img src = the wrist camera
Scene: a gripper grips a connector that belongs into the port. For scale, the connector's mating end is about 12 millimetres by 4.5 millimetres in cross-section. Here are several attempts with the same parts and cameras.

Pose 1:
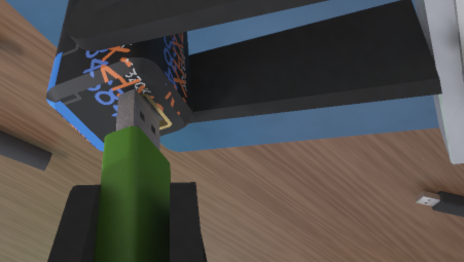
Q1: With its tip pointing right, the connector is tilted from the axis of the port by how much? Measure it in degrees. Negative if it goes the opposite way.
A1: -0.7
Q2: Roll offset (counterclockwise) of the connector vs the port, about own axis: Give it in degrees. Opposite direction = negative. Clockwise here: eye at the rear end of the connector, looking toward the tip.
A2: 0.2
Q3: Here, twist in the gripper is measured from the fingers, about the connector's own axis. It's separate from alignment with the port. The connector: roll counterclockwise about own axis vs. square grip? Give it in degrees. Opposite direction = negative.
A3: 24.9
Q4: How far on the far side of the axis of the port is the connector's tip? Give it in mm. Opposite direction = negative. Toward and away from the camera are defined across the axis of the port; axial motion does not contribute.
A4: -3.7
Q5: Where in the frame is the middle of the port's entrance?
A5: [148, 113]

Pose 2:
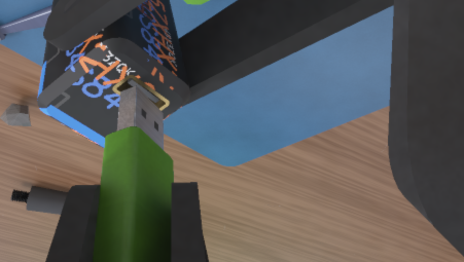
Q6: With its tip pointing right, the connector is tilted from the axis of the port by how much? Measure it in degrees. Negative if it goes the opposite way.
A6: 6.6
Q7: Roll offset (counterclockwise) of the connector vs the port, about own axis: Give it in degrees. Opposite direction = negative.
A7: -11.3
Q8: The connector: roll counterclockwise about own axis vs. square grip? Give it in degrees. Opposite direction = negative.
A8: 27.8
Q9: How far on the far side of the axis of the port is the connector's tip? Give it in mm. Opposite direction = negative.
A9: -0.1
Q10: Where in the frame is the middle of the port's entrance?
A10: [141, 96]

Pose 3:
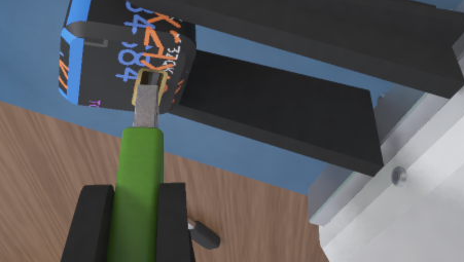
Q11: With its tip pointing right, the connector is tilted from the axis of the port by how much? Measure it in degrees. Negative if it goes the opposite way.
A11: 1.5
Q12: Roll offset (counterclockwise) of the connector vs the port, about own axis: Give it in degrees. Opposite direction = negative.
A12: 11.1
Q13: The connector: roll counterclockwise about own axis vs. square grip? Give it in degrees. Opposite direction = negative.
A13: -1.4
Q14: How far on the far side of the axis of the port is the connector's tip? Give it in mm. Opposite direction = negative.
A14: 1.5
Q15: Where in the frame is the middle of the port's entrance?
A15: [149, 88]

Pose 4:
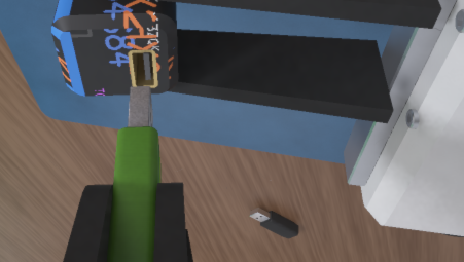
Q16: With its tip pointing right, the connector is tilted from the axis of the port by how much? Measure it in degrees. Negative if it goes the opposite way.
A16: 0.0
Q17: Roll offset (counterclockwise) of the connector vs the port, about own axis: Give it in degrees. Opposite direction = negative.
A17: 0.0
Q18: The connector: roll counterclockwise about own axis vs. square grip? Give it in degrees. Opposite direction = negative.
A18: 0.0
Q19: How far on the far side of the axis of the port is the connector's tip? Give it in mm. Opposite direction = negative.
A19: 0.0
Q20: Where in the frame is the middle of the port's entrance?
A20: [143, 69]

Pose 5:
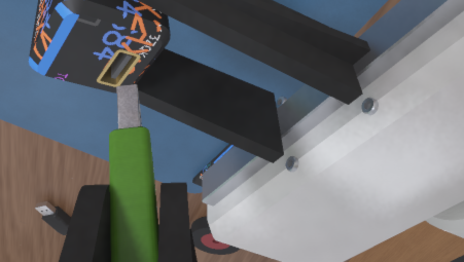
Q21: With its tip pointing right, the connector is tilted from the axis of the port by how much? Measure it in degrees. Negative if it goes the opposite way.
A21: -0.7
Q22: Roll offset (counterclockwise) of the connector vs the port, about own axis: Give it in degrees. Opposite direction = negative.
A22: 31.1
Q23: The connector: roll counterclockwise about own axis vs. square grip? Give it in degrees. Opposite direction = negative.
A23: -0.1
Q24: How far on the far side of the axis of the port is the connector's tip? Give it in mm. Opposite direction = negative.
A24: -4.2
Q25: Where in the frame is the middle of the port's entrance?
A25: [118, 68]

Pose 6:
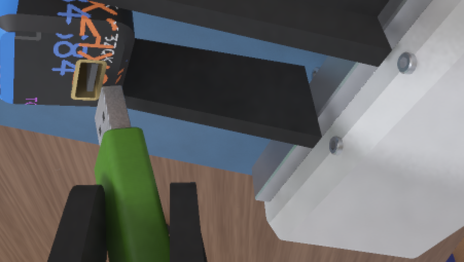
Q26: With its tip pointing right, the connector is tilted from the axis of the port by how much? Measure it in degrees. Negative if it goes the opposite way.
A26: -7.7
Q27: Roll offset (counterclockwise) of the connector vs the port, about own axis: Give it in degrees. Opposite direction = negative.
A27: -0.2
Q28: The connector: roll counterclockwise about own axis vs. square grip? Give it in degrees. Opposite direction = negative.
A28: -16.0
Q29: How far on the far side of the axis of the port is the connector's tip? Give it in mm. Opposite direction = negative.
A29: 4.6
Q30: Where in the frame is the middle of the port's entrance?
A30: [88, 80]

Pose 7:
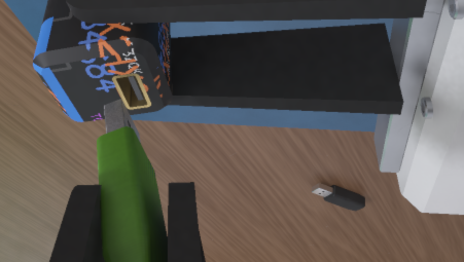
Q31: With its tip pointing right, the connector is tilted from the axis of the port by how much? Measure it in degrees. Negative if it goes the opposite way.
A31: -7.2
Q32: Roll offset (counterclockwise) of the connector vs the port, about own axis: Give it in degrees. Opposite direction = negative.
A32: 4.4
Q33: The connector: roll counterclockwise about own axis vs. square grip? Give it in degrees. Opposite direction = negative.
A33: 16.6
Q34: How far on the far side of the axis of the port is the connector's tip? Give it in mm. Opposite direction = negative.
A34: 2.5
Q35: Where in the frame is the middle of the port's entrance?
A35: [132, 92]

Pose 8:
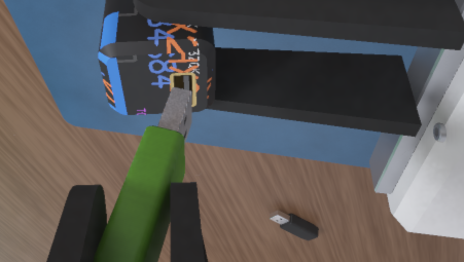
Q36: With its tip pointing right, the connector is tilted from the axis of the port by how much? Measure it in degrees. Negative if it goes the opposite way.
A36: 17.8
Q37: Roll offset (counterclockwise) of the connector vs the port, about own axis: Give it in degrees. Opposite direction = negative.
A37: -1.5
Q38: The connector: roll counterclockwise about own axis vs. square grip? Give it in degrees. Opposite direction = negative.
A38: 0.1
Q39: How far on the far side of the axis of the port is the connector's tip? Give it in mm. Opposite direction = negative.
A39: -9.8
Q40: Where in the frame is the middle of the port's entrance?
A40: [183, 90]
